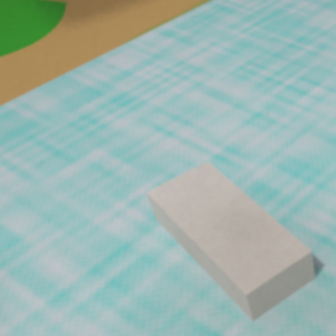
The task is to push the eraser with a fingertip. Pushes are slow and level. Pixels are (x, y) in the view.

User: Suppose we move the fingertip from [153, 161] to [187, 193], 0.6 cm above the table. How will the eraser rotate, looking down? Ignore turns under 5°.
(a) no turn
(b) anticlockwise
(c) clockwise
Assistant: a
